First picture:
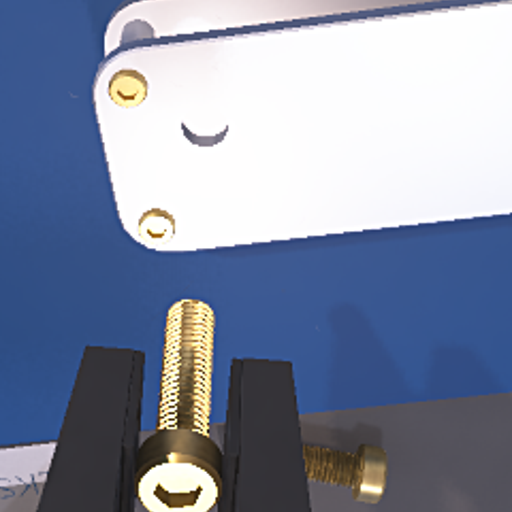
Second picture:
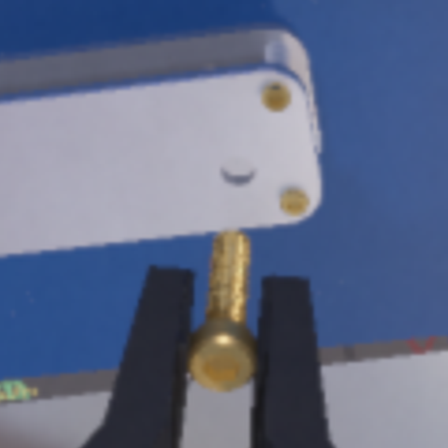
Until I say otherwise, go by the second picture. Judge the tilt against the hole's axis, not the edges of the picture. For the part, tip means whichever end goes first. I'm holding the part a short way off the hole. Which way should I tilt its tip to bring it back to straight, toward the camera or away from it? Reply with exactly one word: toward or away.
toward
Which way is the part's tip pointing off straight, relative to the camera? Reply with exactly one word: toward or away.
away
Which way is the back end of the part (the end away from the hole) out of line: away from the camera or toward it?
Toward it
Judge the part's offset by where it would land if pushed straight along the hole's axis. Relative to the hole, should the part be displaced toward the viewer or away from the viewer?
Away from the viewer
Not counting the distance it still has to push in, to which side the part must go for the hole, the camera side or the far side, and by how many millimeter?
To the far side, 8.3 mm.
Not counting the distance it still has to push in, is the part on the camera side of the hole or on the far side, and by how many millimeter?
On the camera side, 8.3 mm.
